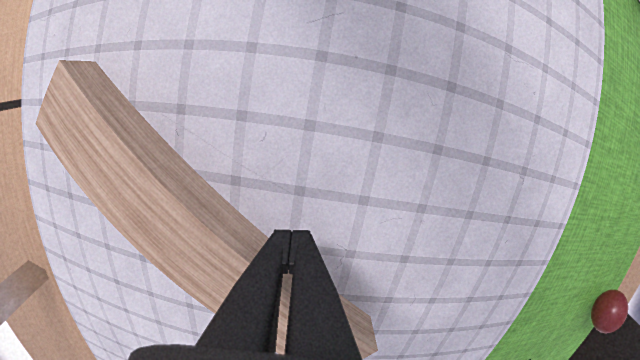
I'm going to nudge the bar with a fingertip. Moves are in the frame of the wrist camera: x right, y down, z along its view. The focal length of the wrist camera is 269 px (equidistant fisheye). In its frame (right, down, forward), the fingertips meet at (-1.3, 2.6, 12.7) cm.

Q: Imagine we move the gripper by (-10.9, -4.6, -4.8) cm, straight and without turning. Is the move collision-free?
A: No

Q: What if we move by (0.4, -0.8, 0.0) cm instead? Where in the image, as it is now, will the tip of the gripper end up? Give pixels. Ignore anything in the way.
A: (300, 218)
